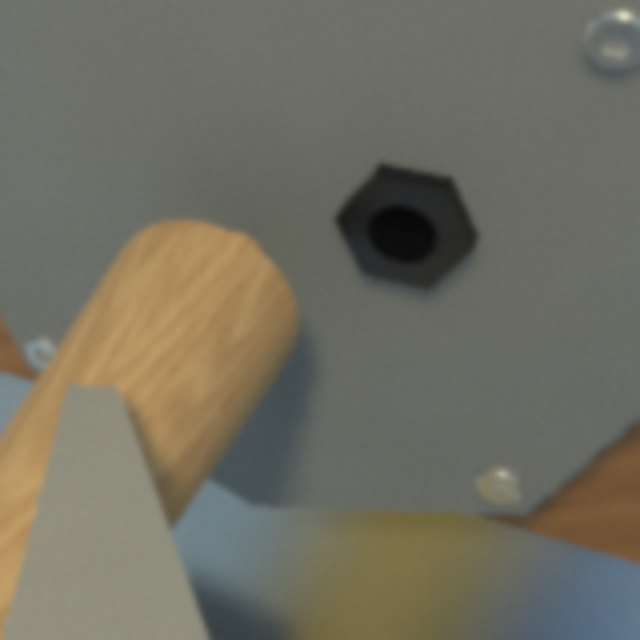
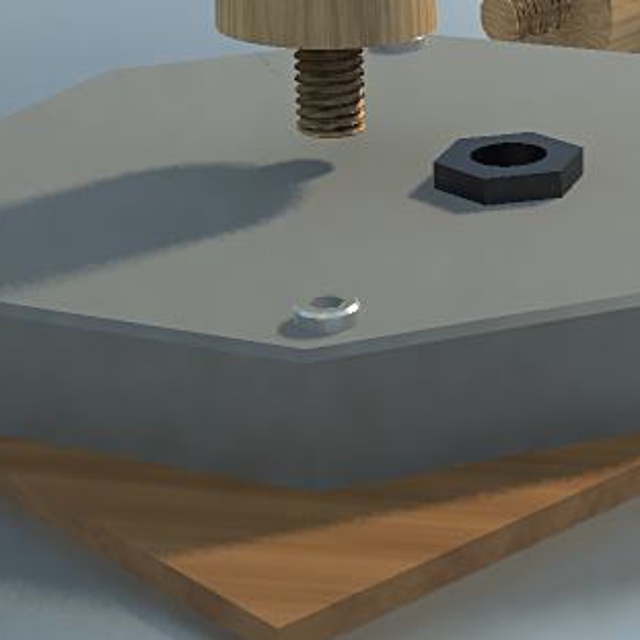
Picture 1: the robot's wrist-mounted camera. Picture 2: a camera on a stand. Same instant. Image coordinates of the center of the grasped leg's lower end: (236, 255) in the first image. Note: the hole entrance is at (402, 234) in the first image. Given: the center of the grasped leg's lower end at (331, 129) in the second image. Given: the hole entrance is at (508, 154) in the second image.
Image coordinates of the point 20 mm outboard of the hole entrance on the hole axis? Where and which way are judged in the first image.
(353, 337)

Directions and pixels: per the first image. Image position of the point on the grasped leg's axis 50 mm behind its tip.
(65, 513)

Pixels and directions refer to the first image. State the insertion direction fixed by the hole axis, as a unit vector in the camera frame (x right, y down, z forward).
[0.44, -0.62, 0.65]

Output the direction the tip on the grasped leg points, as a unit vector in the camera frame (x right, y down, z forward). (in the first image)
[0.44, -0.58, 0.68]

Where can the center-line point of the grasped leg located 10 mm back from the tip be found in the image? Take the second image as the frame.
(328, 41)

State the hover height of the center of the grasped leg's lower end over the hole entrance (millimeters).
0.6 mm

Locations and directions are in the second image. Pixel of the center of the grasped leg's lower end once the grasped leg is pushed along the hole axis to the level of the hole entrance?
(331, 134)

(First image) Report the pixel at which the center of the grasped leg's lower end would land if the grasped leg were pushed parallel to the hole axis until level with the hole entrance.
(238, 253)

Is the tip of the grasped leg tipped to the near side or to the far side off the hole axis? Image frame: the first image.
Far side

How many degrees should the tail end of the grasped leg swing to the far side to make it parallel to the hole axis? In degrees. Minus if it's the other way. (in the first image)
3

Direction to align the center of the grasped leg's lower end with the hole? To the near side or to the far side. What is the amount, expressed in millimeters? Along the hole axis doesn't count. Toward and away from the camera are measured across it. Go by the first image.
Near side, 14.7 mm

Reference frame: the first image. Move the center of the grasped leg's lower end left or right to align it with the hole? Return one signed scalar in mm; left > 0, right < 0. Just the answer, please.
-16.6

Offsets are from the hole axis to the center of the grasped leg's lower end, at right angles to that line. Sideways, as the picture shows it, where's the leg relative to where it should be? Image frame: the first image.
Too far left

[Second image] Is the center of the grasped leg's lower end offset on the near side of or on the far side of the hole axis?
Far side

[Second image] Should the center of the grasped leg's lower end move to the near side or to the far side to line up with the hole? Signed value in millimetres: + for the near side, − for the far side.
10.6
